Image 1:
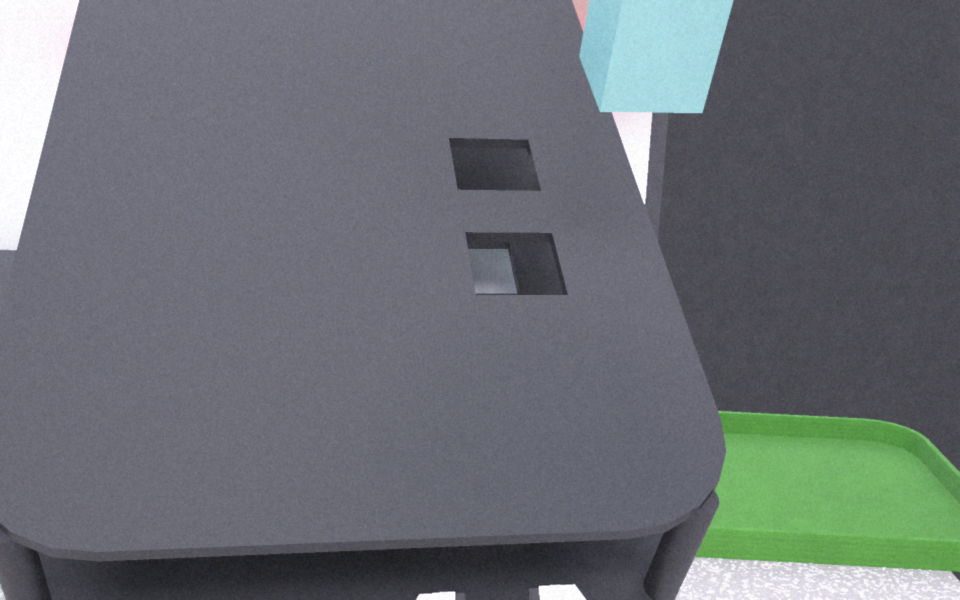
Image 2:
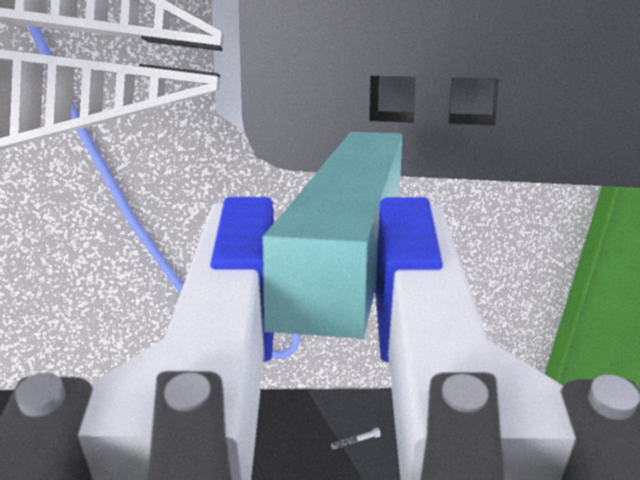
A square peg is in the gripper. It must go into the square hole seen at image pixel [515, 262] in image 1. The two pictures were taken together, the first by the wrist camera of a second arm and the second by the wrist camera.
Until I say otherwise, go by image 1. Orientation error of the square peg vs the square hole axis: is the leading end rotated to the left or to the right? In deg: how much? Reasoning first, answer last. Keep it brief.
Leading end at (639, 83)
10 mm back along its center line: (654, 14)
If it were straight, that would be at (656, 15)
The difference has a component of 2.3 px to the left
At about 8.1 px/mm, that's 2.3 / 8.1 = 0.3 mm
Its tail end leans asin(0.3 / 10) = 2° that way, so its leading end points to the right
=> 2° right

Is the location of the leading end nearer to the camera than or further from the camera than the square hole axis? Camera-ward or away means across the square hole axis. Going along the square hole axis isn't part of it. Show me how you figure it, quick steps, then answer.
Leading end at (639, 83), square hole at (515, 262)
Gap along the axis ≈ 32.6 mm
Pushed straight in, it lands at (591, 266)
Its miss has a component of 13.4 px further from the camera
Scale that way ≈ 4.43 px/mm
Offset = 13.4 / 4.43 = 3.0 mm
=> Further

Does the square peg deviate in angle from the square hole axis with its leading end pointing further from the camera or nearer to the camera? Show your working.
If it were straight, the square peg would be seen about 58° from end-on
It's seen about 60° from end-on
Its tail end leans 60 - 58 = 2° further from the camera, so its leading end points nearer to the camera
=> Nearer
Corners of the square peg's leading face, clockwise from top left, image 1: (579, 56), (675, 58), (702, 113), (600, 111)
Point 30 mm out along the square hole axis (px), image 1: (548, 94)
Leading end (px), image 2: (375, 158)
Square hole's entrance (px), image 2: (392, 99)
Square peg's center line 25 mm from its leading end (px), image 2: (366, 177)
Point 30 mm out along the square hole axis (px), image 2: (380, 112)
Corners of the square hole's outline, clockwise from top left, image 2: (370, 75), (416, 76), (413, 122), (368, 121)
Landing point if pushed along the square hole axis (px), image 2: (388, 137)
